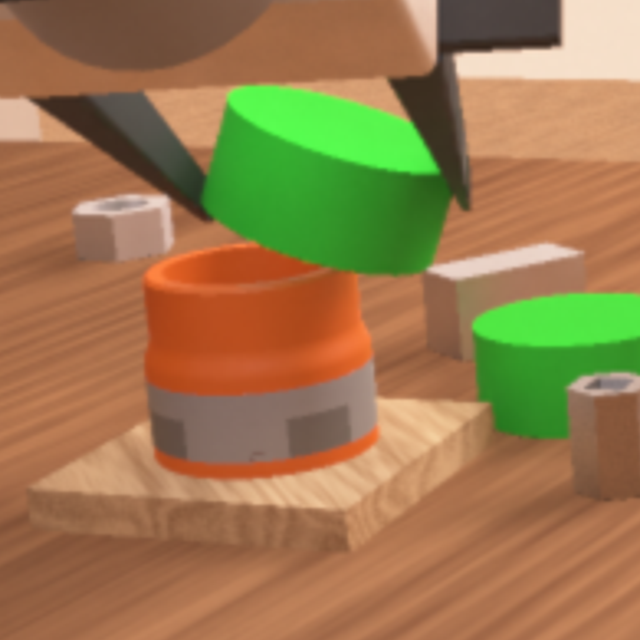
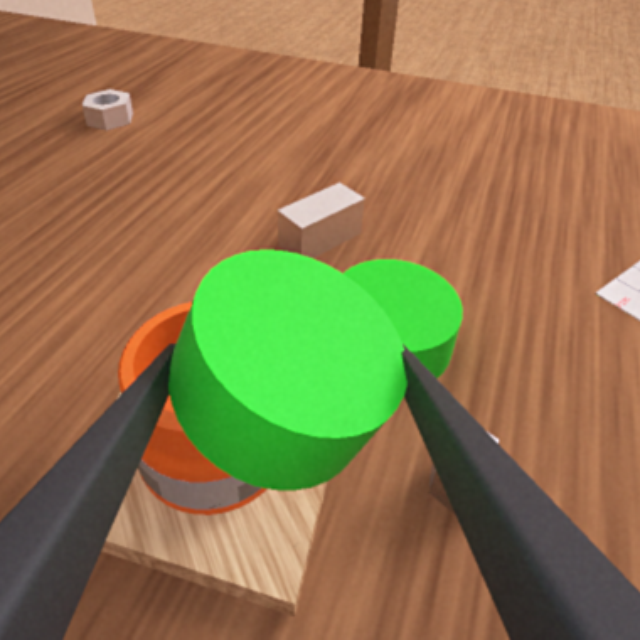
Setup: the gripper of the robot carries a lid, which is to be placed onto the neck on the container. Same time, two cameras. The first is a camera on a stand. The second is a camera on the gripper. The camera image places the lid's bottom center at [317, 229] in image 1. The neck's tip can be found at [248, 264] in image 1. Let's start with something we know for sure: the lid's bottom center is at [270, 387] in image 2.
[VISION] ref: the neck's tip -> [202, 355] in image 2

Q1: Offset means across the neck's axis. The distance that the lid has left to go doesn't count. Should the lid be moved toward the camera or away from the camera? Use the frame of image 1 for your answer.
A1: away from the camera
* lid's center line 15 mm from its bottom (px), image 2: [290, 354]
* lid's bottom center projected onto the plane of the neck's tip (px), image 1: [322, 280]
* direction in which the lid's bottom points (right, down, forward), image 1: [-0.28, 0.90, 0.32]

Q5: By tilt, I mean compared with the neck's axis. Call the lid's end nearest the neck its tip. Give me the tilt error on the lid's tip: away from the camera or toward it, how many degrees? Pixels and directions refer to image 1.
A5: Away from the camera, 6°
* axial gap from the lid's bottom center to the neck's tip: 12.0 mm
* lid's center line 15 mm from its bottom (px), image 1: [334, 168]
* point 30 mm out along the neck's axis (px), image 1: [236, 140]

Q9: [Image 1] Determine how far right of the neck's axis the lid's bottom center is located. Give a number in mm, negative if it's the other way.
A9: 16.9

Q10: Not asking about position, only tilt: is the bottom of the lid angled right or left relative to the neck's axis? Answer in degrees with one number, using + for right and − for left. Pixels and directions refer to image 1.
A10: -20

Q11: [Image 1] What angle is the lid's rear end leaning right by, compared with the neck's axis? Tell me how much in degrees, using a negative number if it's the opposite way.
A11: 20
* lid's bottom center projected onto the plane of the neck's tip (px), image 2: [271, 414]
